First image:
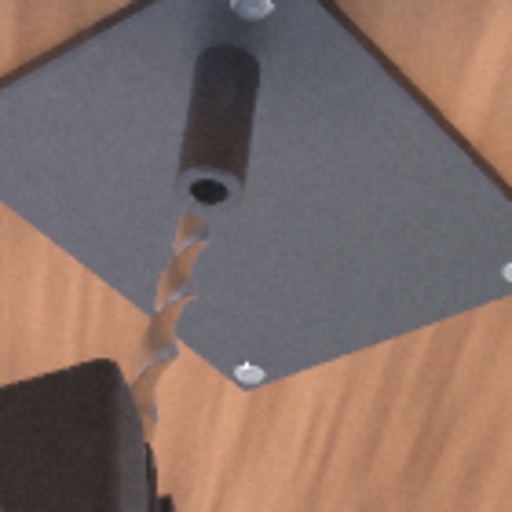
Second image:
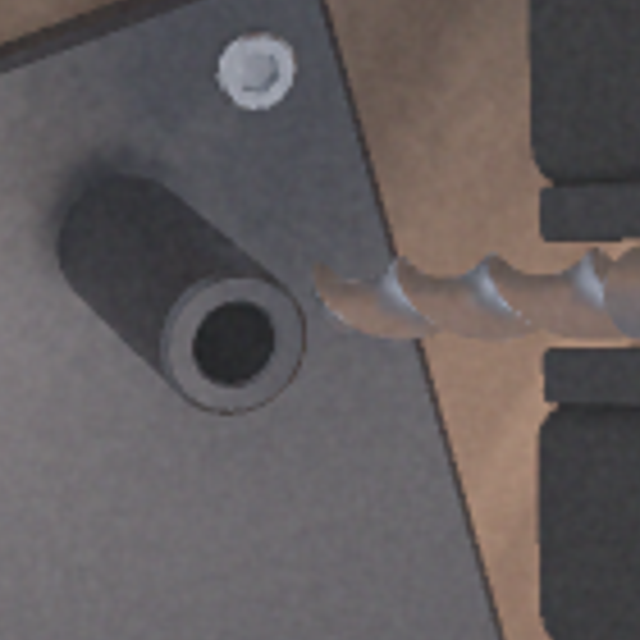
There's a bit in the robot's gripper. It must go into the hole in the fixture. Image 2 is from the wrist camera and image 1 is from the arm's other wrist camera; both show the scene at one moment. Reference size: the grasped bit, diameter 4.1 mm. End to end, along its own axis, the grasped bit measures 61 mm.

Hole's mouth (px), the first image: x=208, y=193
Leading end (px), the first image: x=198, y=224
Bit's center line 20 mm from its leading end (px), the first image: x=162, y=336
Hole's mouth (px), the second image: x=236, y=344
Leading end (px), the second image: x=333, y=298
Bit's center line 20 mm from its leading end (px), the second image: x=506, y=295
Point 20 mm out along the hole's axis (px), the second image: x=370, y=465
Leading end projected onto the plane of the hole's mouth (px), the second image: x=274, y=250
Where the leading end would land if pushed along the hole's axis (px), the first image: x=207, y=161

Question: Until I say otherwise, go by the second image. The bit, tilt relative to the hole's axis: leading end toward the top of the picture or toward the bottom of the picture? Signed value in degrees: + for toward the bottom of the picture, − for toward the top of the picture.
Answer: +16.3

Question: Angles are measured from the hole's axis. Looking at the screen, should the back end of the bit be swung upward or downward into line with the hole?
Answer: downward

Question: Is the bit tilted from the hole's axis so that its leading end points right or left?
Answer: Left

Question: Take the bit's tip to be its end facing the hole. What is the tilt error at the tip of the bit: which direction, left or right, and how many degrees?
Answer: Left, 2.9°

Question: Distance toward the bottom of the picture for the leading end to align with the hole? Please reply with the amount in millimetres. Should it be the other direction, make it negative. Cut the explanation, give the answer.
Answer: +5.0

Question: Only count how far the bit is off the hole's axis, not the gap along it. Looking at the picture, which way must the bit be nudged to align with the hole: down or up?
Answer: Down

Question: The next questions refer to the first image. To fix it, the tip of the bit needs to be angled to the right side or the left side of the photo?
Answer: It needs to be angled to the left side.

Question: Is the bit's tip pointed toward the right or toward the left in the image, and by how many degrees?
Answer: Toward the right, 4.9°

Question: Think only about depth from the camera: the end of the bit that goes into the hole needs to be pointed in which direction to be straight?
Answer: Toward the camera
